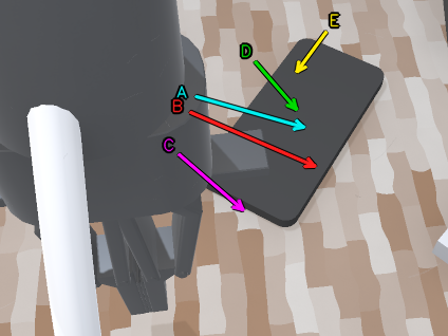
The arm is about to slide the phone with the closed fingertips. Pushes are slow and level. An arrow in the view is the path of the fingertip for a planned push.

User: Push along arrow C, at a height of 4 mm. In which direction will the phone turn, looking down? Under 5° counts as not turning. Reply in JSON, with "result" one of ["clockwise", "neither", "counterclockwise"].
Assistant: {"result": "counterclockwise"}
